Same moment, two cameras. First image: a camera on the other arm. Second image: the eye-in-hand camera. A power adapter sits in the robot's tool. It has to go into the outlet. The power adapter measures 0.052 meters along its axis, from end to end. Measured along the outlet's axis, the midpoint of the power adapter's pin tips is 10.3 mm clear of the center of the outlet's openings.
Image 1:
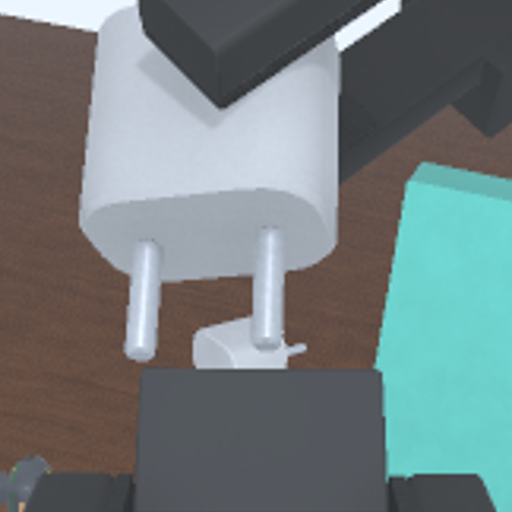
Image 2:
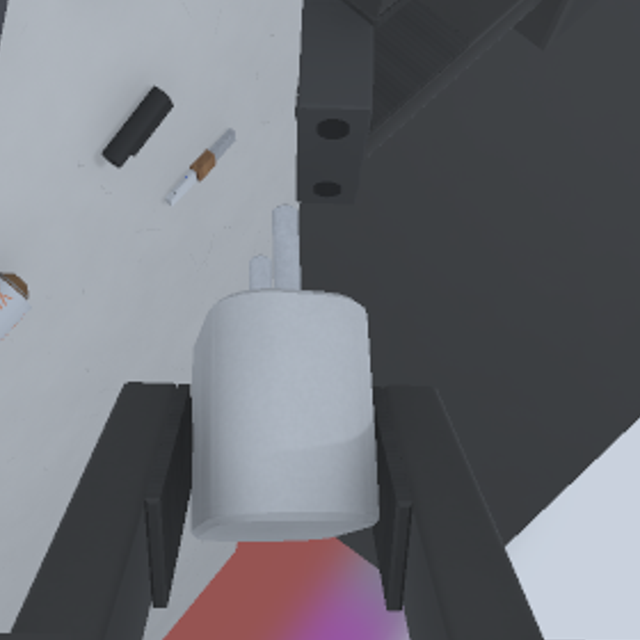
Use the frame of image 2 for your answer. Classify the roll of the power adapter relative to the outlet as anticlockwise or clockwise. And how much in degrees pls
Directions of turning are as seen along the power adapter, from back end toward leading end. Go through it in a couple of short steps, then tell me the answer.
Across its leading end, its midline runs from (260, 235) to (283, 237)
Matched to the outlet, that would run from (260, 236) to (283, 235)
So it's rolled about 15° clockwise
Final answer: 15° clockwise
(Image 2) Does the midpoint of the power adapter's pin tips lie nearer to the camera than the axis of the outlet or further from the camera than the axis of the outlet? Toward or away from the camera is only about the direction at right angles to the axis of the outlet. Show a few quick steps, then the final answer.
Image 2: leading end at (271, 236), outlet at (329, 161)
Image 1: leading end at (202, 351), outlet at (261, 387)
Let g be the gap along the axis, d the offset away from image 2's camera, and s the offset to the right in image 2
s ≈ -9.6 mm
In image 2 it looks 13.1 mm out along the axis: 0.85 g + 0.52 d + 0.02 s = 13.1
In image 1 it looks -8.6 mm across the axis (right is positive): -1.0 d - 0.01 s = -8.6
Solving: g = 10.3 mm, d = 8.7 mm
Final answer: Further
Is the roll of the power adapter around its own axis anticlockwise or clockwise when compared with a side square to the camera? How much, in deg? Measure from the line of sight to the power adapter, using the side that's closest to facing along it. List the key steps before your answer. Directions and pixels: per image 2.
Across its leading end, its midline runs from (260, 235) to (283, 237)
Square to the camera, that would run from (260, 236) to (283, 235)
So it's rolled about 14° clockwise
Final answer: 14° clockwise
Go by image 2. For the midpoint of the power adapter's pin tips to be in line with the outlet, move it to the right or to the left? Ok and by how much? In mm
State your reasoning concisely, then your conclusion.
Leading end at (271, 236), outlet at (329, 161)
Gap along the axis ≈ 10.3 mm
Pushed straight in, it lands at (274, 185)
Its miss has a component of 54.0 px to the left
Scale that way ≈ 5.61 px/mm
Offset = 54.0 / 5.61 = 9.6 mm
Final answer: 9.6 mm right
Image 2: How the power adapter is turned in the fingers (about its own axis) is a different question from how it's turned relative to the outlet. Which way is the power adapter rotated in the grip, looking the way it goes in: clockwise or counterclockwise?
clockwise
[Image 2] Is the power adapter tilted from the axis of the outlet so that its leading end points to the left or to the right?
Left
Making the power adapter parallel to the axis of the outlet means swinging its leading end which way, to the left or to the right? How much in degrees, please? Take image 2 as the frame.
4° right
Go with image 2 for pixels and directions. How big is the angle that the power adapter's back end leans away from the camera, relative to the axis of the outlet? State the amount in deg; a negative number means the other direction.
-2
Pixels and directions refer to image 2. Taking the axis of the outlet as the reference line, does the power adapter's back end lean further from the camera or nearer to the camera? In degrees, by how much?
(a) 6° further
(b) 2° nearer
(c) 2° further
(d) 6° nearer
b
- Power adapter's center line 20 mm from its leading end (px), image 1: (209, 228)
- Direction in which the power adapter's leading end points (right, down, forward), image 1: [-0.03, 0.95, -0.32]
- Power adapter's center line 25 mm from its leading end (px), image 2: (275, 368)
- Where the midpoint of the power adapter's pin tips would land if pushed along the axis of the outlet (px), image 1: (200, 417)
